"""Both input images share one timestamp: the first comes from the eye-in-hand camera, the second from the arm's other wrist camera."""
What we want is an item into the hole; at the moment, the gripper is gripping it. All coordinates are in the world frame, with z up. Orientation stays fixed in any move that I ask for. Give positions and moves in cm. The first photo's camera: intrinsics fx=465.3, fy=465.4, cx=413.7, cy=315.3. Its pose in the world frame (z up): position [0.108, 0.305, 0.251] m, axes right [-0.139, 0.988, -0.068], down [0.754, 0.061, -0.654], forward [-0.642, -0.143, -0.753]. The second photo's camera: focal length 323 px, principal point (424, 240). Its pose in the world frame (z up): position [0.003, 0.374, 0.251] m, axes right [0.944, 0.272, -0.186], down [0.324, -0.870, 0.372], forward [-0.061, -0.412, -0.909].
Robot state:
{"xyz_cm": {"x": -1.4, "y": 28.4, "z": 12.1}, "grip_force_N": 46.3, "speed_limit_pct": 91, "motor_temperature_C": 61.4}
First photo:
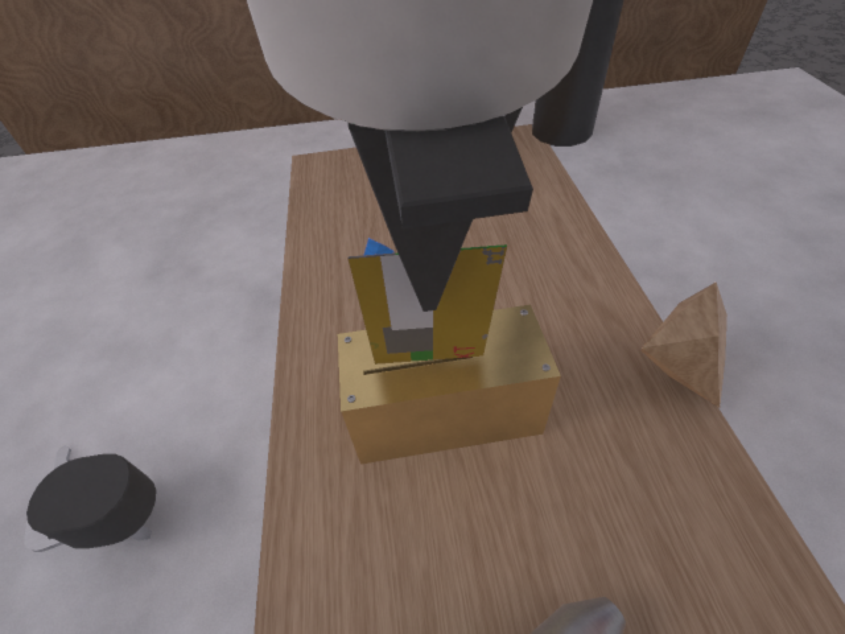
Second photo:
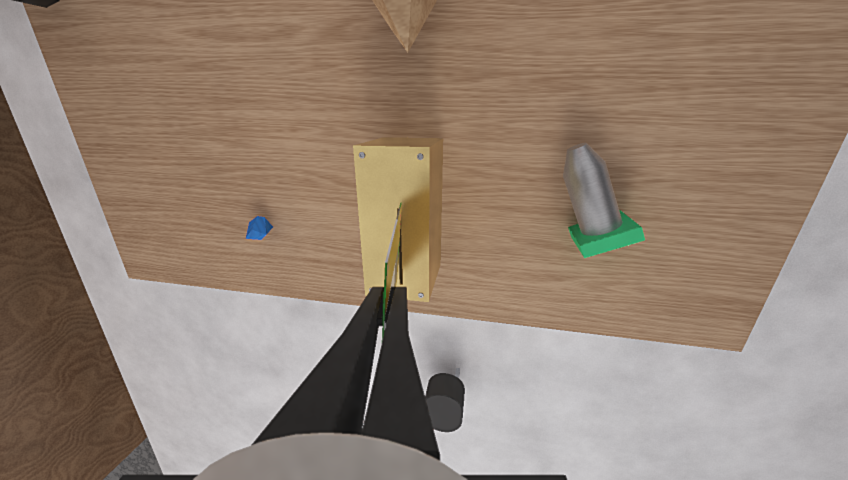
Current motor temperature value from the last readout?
61.4 C

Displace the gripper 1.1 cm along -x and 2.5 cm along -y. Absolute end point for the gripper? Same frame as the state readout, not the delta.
{"x": -2.5, "y": 25.9, "z": 12.1}

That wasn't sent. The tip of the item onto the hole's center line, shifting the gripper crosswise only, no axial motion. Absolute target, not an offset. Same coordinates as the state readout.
{"x": -1.2, "y": 27.9, "z": 12.1}
